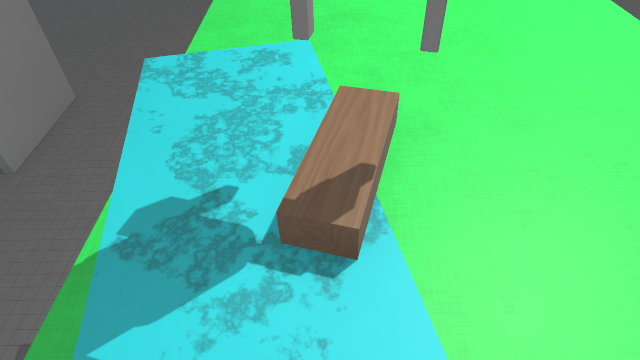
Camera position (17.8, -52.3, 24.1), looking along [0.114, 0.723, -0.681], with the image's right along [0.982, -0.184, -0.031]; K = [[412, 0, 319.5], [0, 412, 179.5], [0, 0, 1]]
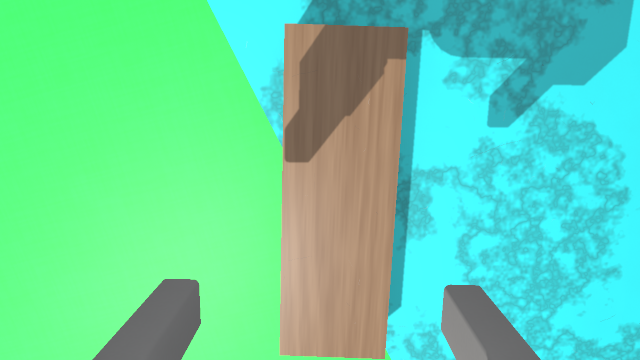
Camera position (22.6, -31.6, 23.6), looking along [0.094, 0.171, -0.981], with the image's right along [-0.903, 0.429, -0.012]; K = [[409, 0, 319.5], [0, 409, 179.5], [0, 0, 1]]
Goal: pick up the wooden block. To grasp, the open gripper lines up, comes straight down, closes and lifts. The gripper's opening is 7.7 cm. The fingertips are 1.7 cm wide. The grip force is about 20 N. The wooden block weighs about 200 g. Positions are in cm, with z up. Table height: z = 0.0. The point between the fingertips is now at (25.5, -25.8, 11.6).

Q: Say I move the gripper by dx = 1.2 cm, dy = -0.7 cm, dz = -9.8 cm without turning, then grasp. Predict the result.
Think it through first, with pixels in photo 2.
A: Open fingertips: (228, 215) and (367, 217)
Their height above the table: 1.8 cm
Way in: a finger hits the wooden block at (373, 241).
Answer: A finger hits the wooden block on the way in.

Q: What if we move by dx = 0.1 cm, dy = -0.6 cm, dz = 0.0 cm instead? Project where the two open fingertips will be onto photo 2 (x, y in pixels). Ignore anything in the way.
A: (189, 289) and (433, 294)

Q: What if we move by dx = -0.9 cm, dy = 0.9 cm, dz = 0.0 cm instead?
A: (238, 316) and (478, 322)
